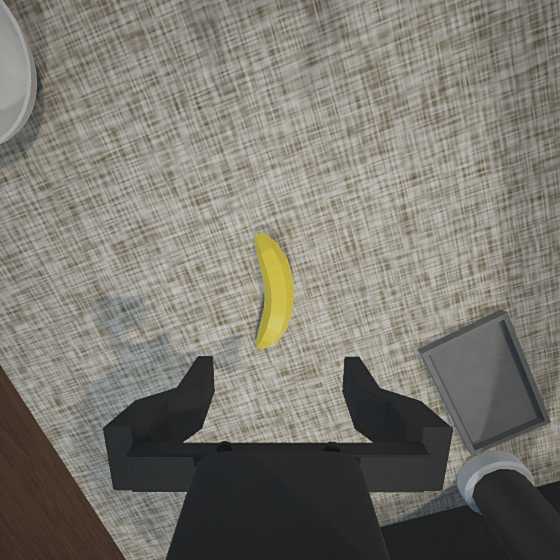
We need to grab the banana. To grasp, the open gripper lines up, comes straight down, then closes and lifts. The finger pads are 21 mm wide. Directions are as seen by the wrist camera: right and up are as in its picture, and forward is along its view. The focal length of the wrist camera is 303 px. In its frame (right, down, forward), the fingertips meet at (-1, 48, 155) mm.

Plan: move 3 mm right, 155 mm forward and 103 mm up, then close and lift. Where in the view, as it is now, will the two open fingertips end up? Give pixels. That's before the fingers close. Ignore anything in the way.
(249, 226) and (314, 226)

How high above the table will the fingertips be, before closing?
17 mm

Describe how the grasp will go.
The fingers miss it, and close on air.

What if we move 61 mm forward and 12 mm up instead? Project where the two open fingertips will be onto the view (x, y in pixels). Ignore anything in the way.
(232, 330) and (325, 330)

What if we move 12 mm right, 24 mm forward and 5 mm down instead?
(242, 370) and (354, 371)
